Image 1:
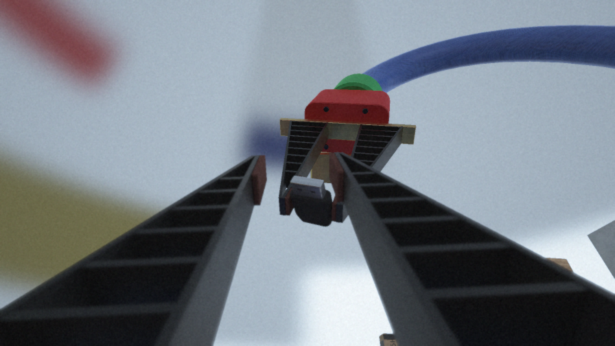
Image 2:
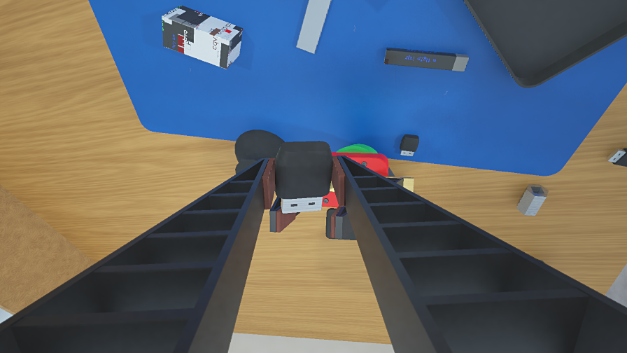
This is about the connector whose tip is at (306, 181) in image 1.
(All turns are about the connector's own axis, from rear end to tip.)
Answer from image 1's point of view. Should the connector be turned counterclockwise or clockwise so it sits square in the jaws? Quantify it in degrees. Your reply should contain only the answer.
10° counterclockwise

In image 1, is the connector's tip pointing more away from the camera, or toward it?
Toward
